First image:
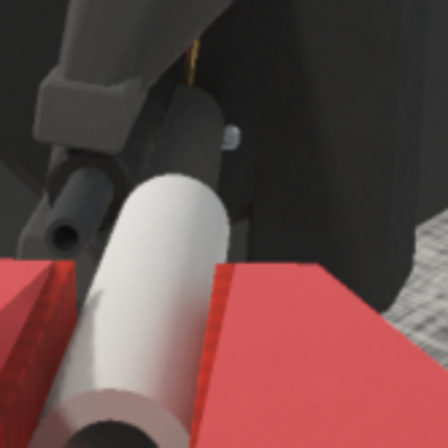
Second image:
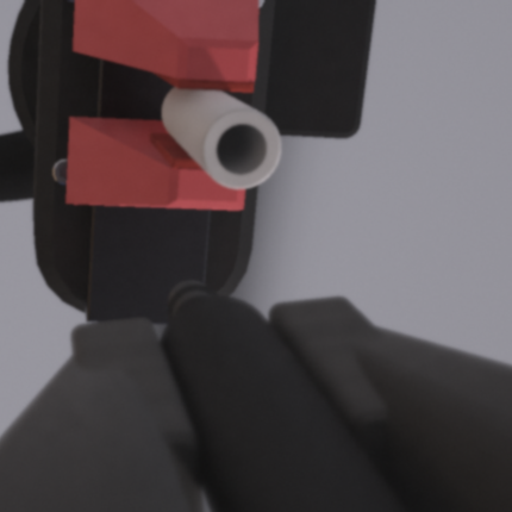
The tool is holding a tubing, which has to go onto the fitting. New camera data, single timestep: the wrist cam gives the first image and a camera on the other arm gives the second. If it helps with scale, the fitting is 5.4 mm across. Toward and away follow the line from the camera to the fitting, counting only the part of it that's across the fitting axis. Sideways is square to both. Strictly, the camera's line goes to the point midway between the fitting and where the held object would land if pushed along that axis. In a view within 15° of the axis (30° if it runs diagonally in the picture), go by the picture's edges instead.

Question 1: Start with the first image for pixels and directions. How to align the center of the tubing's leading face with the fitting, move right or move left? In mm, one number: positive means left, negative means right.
8.9

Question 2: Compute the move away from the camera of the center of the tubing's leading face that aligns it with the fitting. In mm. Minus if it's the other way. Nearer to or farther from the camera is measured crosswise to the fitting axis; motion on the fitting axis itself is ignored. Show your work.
The first image: leading end at (174, 228), fitting at (65, 238)
The second image: leading end at (241, 149), fitting at (189, 300)
Let g be the gap along the axis, d the offset away from the first image's camera, and s the offset to the right in the first image
s ≈ 8.9 mm
In the first image it looks -4.6 mm out along the axis: 0.36 g + 0.93 d - 0.09 s = -4.6
In the second image it looks 13.2 mm across the axis (right is positive): -0.99 d + 0.16 s = 13.2
Solving: g = 20.2 mm, d = -11.9 mm
Answer: 11.9
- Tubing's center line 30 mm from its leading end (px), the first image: (132, 393)
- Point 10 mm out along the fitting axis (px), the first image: (47, 274)
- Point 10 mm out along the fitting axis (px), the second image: (176, 275)
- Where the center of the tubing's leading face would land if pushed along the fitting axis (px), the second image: (279, 177)
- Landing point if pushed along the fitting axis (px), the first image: (191, 162)

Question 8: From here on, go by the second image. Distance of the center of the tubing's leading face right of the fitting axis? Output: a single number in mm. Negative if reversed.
8.4

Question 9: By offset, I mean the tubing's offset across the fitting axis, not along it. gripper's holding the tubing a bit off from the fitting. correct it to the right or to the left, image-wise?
to the left
